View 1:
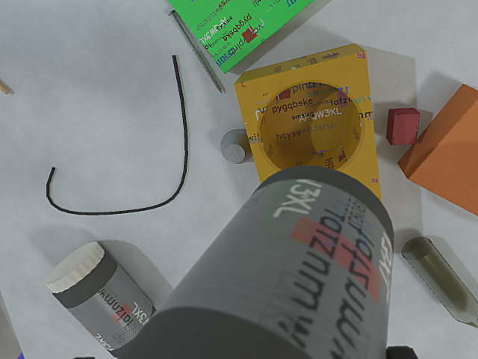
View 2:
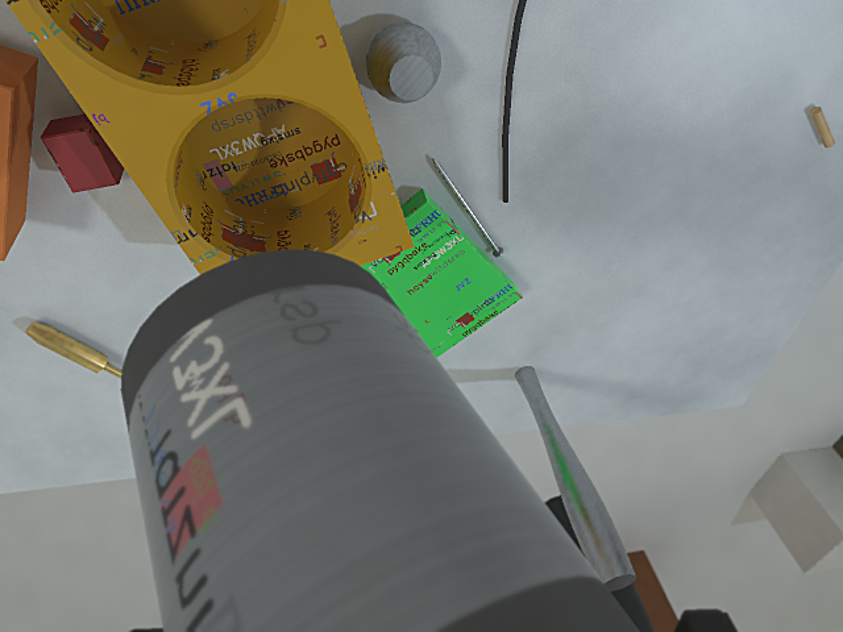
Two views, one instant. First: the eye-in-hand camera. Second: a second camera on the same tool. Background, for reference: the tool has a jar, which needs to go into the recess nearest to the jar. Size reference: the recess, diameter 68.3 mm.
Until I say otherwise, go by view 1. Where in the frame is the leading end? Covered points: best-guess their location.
(315, 229)

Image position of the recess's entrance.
(309, 134)

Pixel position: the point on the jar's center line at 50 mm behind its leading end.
(280, 314)

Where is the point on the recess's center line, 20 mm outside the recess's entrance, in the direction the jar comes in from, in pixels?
(310, 144)

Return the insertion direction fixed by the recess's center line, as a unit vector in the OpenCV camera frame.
[0.15, -0.46, 0.87]

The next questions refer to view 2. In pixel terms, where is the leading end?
(270, 361)

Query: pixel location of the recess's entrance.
(273, 192)

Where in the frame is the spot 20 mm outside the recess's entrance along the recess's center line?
(274, 222)

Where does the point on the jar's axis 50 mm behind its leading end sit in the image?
(351, 541)

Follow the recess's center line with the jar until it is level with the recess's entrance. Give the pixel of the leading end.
(266, 167)

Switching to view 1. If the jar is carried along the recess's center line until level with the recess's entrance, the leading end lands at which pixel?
(309, 148)

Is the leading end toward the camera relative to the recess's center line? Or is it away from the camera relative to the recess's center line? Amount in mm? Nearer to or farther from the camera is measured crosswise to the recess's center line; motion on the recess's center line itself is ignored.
Away, 10.3 mm

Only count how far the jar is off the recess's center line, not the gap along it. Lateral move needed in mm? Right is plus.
0.9 mm

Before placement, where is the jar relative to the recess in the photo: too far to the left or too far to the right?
It's too far to the left.

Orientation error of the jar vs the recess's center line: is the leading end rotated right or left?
Right

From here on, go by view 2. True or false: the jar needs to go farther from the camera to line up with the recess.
True

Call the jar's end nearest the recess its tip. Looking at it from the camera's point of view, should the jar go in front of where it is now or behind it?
behind

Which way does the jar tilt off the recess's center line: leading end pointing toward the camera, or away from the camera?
Away

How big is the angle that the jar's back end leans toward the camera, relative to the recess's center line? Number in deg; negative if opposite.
3
